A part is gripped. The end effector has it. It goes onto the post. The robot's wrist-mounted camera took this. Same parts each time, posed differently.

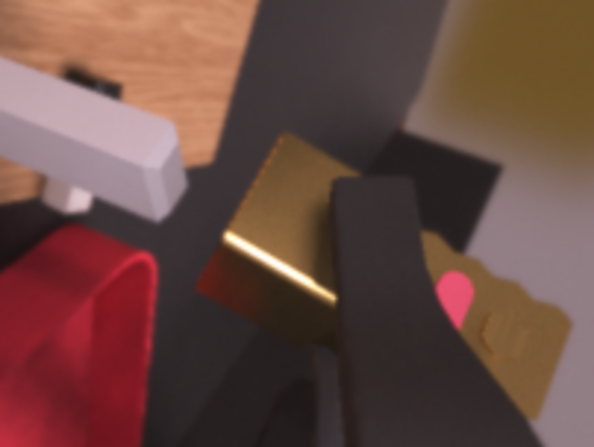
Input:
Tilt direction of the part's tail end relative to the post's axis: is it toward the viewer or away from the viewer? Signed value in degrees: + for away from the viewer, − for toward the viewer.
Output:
17

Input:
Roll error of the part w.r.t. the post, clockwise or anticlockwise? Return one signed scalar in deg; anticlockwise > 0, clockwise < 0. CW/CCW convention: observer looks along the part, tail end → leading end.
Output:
4

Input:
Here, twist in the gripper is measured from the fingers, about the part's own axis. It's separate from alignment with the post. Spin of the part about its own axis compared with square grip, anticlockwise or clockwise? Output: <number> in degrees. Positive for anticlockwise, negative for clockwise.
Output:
12

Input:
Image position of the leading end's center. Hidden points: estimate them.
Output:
[236, 214]

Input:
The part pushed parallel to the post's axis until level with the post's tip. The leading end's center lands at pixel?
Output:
[164, 185]

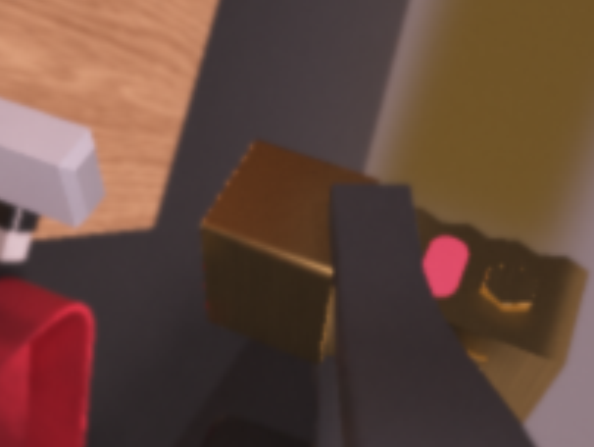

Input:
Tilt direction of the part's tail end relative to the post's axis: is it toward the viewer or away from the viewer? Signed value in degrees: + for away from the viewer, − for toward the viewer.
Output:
0

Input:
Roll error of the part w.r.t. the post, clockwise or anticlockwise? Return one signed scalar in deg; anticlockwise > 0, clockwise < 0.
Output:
0

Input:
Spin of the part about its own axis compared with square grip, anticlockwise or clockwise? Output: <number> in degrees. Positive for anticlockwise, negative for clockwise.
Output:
0

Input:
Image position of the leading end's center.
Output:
[231, 233]

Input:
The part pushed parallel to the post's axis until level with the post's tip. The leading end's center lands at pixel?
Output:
[91, 183]
